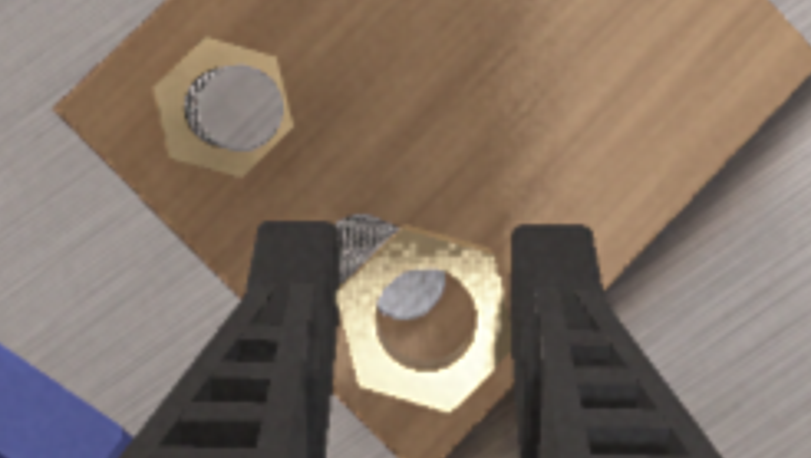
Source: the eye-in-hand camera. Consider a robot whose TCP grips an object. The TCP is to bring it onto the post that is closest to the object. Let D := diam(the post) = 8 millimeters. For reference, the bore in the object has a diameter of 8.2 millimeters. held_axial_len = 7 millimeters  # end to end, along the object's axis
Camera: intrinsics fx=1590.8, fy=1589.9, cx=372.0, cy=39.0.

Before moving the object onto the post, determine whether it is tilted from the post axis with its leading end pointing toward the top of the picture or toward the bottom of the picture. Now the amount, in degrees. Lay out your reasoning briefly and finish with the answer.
Leading end at [426, 310]
10 mm back along its center line: [426, 325]
If it were straight, that would be at [452, 327]
The difference has a component of 2.0 px toward the top of the picture
At about 13.04 px/mm, that's 2.0 / 13.04 = 0.2 mm
Its back end leans asin(0.2 / 10) = 1° that way, so its leading end points toward the bottom of the picture
Answer: down, 1°
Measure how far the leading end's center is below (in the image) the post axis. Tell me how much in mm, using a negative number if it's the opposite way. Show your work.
Leading end at [426, 310], post at [405, 276]
Gap along the axis ≈ 12.6 mm
Pushed straight on, it lands at [398, 292]
Its miss has a component of 15.6 px toward the bottom of the picture
Scale that way ≈ 11.01 px/mm
Offset = 15.6 / 11.01 = 1.4 mm
Answer: 1.4
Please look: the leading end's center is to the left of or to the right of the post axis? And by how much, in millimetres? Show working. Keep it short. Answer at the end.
Leading end at [426, 310], post at [405, 276]
Gap along the axis ≈ 12.6 mm
Pushed straight on, it lands at [398, 292]
Its miss has a component of 7.1 px to the left
Scale that way ≈ 10.77 px/mm
Offset = 7.1 / 10.77 = 0.7 mm
Answer: left, 0.7 mm
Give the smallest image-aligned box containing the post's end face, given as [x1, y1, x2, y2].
[364, 234, 445, 318]
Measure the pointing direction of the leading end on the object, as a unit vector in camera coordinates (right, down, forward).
[0.03, 0.05, 1.00]
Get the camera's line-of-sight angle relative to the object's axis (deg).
7°
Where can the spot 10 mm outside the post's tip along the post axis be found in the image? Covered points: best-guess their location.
[427, 289]
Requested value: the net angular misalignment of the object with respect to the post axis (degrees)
12°
